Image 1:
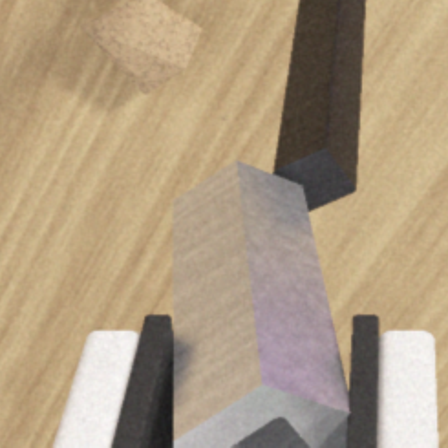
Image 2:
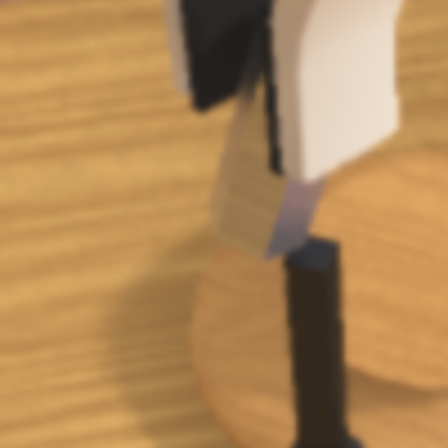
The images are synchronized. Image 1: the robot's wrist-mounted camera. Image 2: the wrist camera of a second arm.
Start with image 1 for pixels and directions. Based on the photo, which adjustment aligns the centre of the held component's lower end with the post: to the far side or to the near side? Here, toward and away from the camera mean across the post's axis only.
near side
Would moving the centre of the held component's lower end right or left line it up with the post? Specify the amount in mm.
6.7 mm right
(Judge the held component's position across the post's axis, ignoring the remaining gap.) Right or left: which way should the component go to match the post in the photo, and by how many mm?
Right, 6.7 mm
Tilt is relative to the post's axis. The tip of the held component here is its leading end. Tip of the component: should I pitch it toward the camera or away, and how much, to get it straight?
Toward, 13.4°
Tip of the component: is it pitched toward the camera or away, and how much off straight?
Away, 13.4°
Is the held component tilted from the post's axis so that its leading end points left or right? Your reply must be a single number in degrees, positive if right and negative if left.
-9.2
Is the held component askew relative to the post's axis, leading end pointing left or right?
left
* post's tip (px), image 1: (314, 181)
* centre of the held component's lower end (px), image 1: (240, 223)
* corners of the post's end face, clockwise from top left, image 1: (270, 172), (325, 147), (358, 191), (304, 214)
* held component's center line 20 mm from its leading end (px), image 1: (254, 352)
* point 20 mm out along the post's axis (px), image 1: (298, 342)
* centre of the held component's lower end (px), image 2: (256, 225)
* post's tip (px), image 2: (311, 251)
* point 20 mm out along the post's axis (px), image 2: (304, 136)
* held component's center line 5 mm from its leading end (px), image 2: (264, 198)
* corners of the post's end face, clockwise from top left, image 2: (298, 231), (341, 241), (324, 271), (281, 260)
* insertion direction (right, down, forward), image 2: [0.05, 0.65, 0.76]
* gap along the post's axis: 2.0 mm
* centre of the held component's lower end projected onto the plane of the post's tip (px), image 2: (257, 236)
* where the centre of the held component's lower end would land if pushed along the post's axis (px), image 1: (243, 209)
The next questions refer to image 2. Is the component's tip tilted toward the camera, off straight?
No.
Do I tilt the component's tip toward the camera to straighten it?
Yes.
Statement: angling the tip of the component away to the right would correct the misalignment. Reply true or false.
true
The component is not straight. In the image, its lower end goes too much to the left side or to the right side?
left
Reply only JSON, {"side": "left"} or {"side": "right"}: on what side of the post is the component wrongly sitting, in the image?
{"side": "left"}
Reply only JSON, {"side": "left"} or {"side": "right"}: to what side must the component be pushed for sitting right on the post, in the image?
{"side": "right"}
